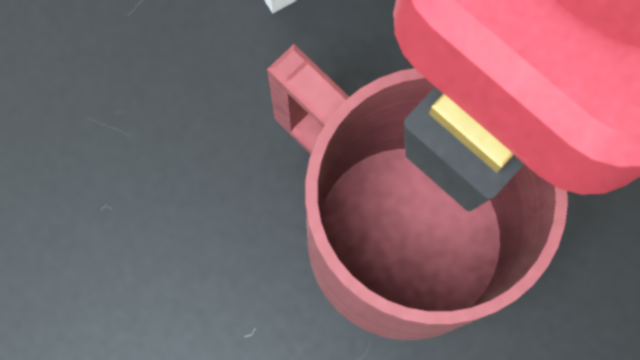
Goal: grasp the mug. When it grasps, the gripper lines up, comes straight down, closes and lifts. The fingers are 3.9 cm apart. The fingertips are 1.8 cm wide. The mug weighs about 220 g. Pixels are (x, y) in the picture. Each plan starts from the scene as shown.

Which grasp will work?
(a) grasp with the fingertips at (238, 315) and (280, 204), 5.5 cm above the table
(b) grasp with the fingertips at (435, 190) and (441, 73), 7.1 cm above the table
(b)

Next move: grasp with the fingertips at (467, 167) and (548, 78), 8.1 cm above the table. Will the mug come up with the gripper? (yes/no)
yes

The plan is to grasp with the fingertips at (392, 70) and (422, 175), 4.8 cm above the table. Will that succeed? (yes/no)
yes

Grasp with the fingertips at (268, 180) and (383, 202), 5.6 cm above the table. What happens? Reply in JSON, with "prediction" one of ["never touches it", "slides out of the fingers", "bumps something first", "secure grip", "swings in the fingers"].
{"prediction": "secure grip"}

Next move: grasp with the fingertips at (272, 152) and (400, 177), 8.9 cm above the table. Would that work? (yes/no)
yes
